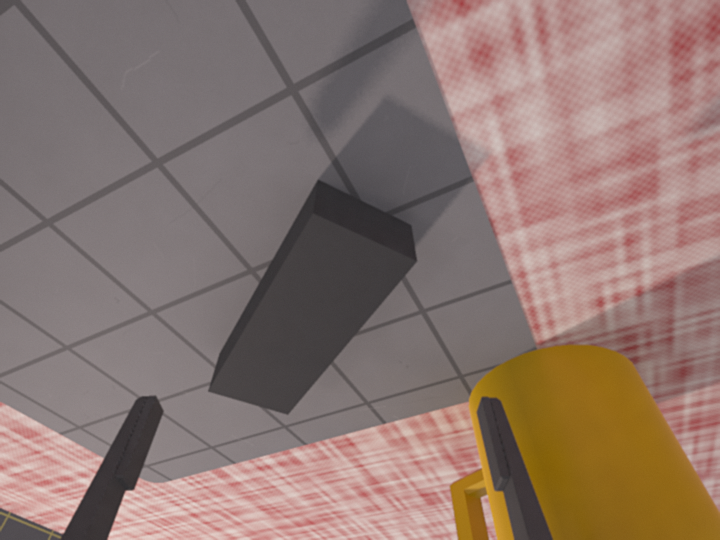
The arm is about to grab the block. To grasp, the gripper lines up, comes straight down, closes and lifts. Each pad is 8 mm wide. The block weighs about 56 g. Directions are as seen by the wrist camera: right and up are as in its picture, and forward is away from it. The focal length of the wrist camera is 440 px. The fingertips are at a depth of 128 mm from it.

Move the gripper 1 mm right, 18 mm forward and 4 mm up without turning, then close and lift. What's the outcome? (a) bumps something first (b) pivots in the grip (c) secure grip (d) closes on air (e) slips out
d

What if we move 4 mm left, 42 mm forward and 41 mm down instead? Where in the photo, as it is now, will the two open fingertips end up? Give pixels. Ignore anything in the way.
[200, 475] and [438, 475]

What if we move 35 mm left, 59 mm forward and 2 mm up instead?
[140, 356] and [357, 357]
